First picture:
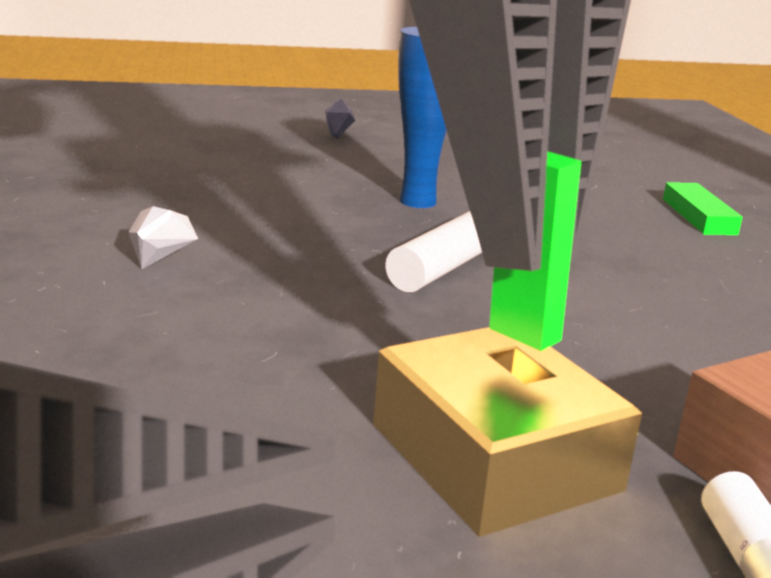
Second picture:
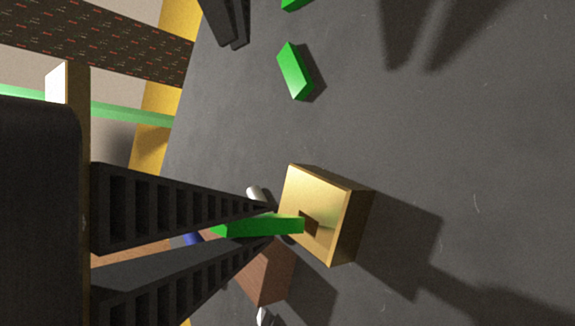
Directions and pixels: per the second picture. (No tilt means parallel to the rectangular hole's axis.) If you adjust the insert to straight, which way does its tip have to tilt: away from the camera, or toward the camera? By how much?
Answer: Toward the camera, 2 degrees

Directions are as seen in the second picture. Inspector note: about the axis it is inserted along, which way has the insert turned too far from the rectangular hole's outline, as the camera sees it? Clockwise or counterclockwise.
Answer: counterclockwise

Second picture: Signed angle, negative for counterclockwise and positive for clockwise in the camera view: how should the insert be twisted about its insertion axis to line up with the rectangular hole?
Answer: 17°

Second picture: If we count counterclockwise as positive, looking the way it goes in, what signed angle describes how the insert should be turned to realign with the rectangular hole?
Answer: -17°

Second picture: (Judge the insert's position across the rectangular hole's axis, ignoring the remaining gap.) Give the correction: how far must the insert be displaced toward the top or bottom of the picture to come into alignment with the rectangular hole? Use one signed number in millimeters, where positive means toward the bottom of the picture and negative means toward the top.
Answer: +1.0 mm

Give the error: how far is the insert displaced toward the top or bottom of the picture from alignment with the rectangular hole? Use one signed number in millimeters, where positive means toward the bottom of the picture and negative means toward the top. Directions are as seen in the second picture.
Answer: -1.0 mm

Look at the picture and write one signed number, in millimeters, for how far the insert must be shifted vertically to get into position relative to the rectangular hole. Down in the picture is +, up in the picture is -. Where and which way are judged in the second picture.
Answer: +1.0 mm

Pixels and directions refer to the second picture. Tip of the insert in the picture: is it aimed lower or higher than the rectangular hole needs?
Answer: lower

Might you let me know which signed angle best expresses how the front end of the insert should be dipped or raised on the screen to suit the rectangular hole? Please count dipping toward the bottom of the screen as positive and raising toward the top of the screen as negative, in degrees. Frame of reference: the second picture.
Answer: -3°
